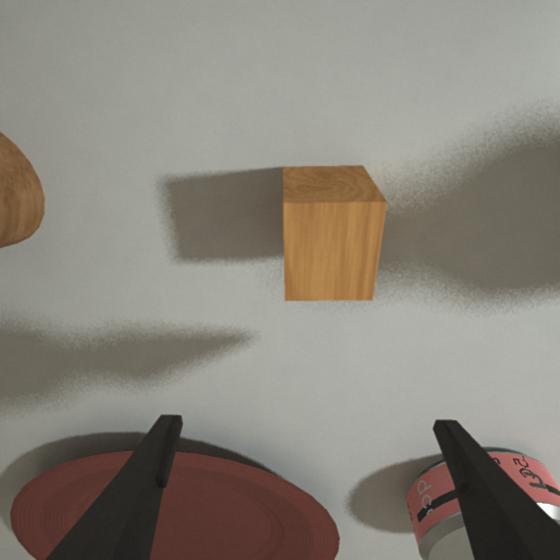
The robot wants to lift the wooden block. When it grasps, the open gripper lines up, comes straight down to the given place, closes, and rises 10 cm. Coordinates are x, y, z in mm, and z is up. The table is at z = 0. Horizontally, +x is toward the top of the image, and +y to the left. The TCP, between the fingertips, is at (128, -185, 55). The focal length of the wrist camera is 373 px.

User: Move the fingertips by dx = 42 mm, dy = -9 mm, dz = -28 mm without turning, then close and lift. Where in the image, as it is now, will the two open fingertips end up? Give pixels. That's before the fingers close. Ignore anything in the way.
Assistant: (214, 252) and (462, 257)

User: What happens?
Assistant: It's held firmly, and lifts cleanly.

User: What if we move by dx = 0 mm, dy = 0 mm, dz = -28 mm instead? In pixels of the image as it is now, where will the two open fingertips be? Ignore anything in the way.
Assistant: (200, 353) and (407, 357)

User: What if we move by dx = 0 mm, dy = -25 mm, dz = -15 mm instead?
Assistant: (268, 381) and (493, 385)

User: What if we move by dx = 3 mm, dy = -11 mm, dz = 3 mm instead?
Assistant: (216, 421) and (477, 426)
